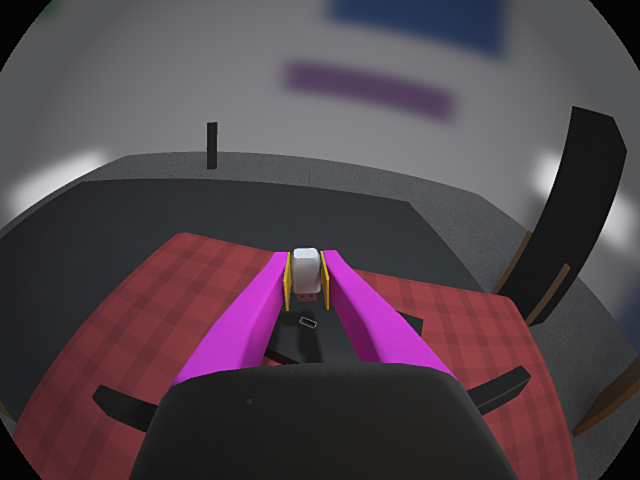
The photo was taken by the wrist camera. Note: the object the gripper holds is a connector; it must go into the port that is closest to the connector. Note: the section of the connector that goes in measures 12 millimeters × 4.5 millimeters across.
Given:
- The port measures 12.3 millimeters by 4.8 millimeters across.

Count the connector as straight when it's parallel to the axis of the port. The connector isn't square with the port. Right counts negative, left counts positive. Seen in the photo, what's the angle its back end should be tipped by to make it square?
-2.7°

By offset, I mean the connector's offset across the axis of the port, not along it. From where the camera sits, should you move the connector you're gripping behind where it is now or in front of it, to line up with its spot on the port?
Behind

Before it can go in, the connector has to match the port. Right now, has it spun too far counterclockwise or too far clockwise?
counterclockwise

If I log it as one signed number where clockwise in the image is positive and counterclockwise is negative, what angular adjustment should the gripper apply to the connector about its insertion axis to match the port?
27.2°
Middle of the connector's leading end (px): (307, 298)
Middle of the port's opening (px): (308, 322)
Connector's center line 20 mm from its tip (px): (306, 278)
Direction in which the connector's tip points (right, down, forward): [-0.02, 0.75, 0.67]
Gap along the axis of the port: 41.3 mm
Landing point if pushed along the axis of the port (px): (305, 327)
